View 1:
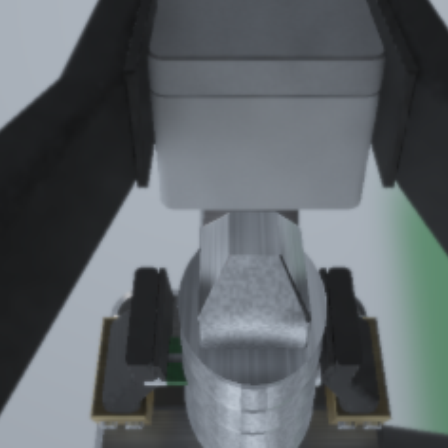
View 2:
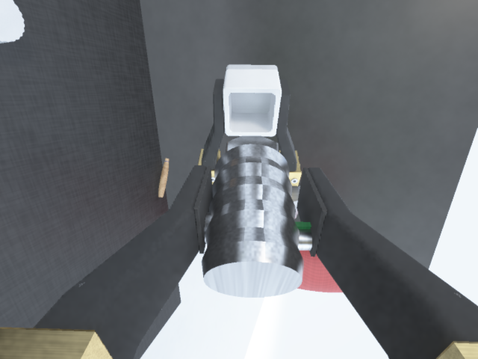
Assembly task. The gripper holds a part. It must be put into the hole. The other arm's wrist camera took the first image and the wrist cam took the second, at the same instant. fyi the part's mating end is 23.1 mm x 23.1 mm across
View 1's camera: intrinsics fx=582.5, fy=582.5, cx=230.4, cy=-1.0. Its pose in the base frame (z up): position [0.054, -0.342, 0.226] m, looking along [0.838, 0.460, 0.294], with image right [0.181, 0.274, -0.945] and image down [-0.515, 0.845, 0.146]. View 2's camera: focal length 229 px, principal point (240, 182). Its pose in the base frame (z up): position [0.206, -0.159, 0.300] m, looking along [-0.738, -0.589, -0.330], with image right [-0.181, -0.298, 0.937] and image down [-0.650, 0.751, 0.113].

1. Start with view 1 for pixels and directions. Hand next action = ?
It's lined up and straight, so guide it straight in.
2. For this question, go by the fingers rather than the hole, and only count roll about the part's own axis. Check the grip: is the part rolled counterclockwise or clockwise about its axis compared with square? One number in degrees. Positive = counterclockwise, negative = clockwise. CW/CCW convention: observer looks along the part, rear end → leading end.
0.0
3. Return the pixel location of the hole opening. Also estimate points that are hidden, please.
(257, 137)
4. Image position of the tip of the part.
(254, 232)
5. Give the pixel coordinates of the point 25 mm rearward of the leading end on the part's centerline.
(251, 302)
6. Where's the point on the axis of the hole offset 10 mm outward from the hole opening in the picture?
(256, 175)
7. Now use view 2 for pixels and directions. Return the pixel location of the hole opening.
(251, 114)
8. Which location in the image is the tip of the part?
(251, 143)
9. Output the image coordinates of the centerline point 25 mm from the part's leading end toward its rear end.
(251, 180)
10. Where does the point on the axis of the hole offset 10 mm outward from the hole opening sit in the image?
(251, 124)
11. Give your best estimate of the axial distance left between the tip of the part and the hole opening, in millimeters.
27
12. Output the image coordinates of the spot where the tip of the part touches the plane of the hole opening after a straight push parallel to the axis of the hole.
(251, 114)
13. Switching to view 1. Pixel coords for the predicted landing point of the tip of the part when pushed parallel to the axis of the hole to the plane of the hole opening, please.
(257, 137)
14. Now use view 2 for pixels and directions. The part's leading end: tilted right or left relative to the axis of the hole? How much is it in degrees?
0.0°
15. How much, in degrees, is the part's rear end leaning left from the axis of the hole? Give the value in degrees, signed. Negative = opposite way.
0.0
